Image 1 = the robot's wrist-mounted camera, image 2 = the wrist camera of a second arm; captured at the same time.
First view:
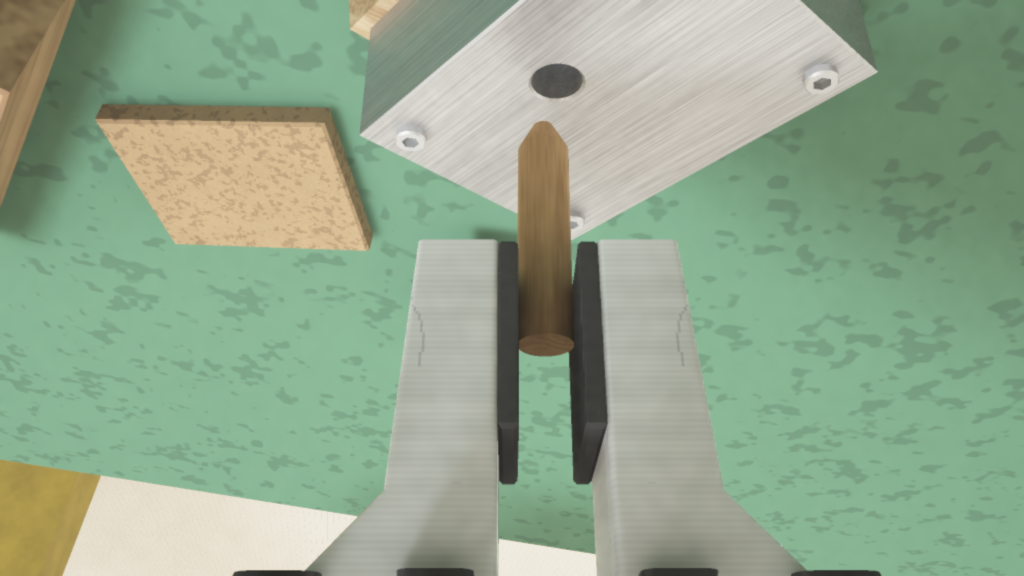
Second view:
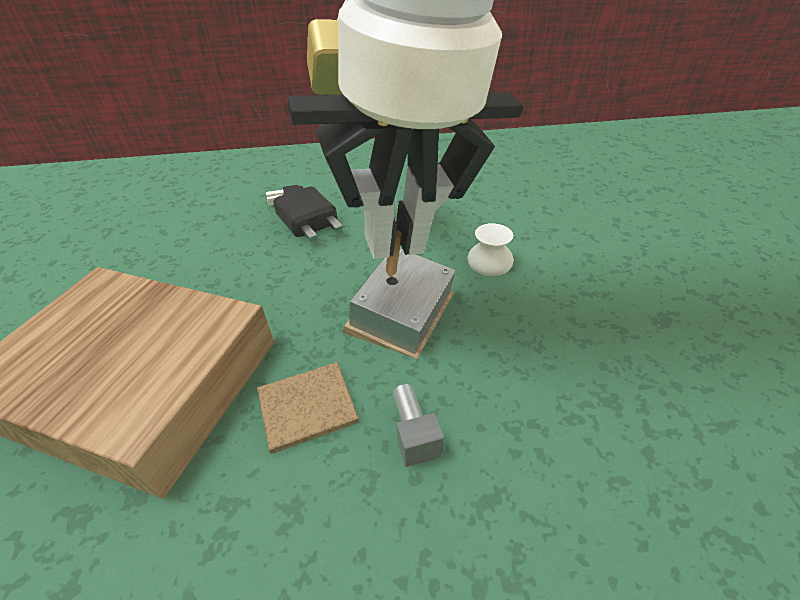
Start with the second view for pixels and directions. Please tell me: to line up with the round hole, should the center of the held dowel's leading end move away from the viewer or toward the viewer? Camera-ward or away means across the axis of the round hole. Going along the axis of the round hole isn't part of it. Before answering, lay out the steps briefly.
The second view: tip at (390, 275), round hole at (392, 280)
The first view: tip at (542, 127), round hole at (557, 83)
Let g be the gap along the axis, d the offset away from the second view's camera, and s the offset to the right in the second view
s ≈ -1.3 mm
In the second view it looks 3.0 mm out along the axis: 0.72 g + 0.7 d = 3.0
In the first view it looks 5.7 mm out along the axis: 0.75 g - 0.6 d + 0.28 s = 5.7
Solving: g = 6.3 mm, d = -2.2 mm
Final answer: away
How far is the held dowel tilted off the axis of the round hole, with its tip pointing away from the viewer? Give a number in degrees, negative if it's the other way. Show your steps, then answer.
If it were straight, the held dowel would be seen about 46° from end-on
It's seen about 45° from end-on
Its back end leans 46 - 45 = 1° toward the viewer, so its tip points away from the viewer
Final answer: 1
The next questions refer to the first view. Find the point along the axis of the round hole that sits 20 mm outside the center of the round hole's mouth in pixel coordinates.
(561, 204)
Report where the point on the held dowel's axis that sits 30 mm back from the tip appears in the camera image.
(545, 327)
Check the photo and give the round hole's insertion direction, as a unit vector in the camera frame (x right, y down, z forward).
[0.00, -0.87, 0.49]
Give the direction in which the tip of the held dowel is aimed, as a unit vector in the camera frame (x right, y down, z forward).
[0.01, -0.88, 0.47]
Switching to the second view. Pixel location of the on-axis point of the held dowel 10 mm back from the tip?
(392, 263)
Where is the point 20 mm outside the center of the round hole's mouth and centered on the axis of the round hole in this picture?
(395, 256)
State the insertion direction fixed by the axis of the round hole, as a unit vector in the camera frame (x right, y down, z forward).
[-0.10, 0.68, 0.73]
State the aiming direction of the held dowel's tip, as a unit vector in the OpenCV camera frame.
[-0.10, 0.67, 0.74]
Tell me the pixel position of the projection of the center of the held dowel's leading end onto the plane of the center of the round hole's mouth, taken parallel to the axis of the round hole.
(389, 282)
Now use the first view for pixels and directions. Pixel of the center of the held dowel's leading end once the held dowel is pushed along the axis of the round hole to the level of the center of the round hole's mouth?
(542, 90)
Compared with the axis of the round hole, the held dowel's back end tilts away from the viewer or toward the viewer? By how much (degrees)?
away, 1 degree
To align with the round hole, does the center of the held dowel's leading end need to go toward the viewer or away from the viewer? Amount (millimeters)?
toward, 1.4 mm
